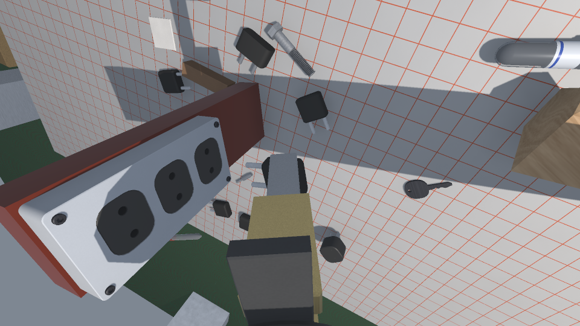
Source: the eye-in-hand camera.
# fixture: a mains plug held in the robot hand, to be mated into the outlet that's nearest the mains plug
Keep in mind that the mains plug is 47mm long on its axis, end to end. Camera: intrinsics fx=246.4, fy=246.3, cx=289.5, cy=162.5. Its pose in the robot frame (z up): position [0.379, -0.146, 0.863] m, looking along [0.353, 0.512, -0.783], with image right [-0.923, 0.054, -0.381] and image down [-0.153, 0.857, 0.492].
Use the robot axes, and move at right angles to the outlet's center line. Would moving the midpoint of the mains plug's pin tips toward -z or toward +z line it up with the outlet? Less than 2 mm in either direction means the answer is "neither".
-z
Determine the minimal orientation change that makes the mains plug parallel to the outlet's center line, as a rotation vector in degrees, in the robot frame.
[0, 0, -6]
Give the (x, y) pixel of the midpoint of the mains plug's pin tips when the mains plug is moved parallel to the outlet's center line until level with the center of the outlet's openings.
x=208, y=166
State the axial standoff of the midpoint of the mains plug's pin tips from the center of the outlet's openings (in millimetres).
42
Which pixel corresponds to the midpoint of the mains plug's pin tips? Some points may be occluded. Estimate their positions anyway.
x=249, y=174
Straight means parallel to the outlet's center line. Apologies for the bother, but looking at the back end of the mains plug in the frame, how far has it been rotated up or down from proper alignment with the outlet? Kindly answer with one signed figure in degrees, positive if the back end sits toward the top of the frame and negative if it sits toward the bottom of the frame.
+5.2°
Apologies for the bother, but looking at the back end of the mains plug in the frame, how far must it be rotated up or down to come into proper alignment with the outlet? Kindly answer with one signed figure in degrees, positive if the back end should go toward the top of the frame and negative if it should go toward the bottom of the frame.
-5.2°
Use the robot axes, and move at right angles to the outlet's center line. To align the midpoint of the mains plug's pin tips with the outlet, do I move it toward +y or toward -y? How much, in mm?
4 mm -y
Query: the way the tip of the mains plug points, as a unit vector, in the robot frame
[0.99, 0.11, 0.01]
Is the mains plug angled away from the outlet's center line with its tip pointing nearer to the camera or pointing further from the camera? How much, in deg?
3.6 degrees further
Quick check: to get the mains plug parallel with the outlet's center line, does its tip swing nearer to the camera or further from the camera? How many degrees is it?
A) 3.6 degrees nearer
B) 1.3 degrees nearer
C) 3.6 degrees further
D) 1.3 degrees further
A
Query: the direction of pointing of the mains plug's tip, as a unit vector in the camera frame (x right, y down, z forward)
[-0.91, -0.05, 0.40]
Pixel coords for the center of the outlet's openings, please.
x=209, y=161
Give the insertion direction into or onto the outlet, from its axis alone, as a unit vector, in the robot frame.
[1.00, 0.00, 0.00]
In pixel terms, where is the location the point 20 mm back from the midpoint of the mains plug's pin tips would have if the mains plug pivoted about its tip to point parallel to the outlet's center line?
x=271, y=179
